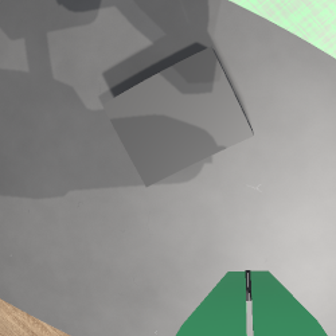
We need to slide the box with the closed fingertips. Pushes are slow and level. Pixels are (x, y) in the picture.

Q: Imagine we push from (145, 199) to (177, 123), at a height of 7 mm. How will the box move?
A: It slides along with almost no turn.
